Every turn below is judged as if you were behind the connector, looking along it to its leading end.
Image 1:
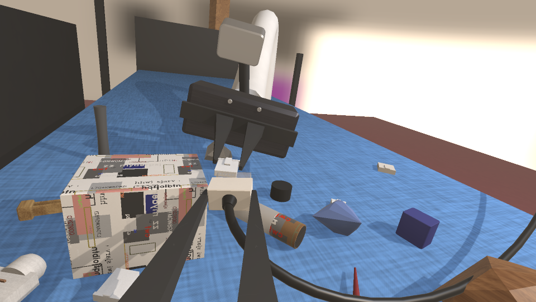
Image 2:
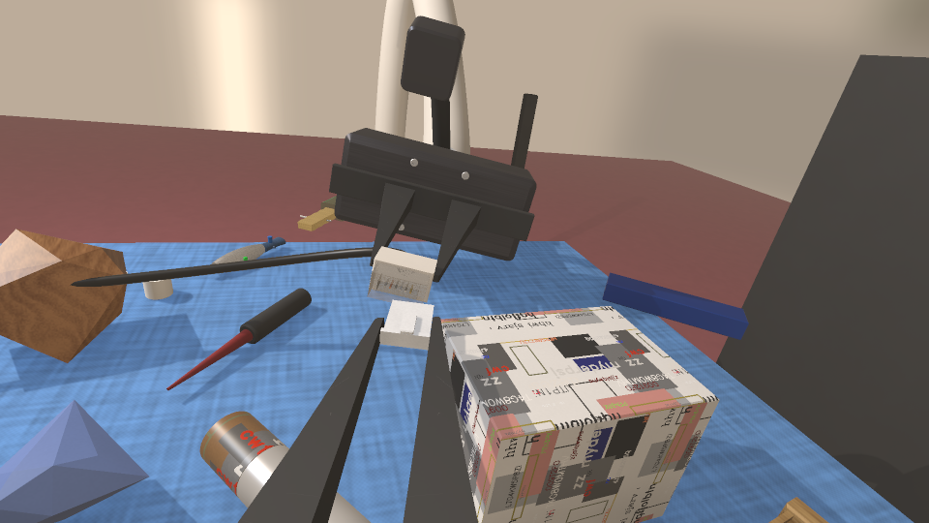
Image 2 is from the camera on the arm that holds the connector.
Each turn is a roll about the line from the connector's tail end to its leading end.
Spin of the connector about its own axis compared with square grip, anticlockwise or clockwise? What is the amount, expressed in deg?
clockwise, 9°

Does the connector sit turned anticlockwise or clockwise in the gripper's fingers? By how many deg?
clockwise, 9°
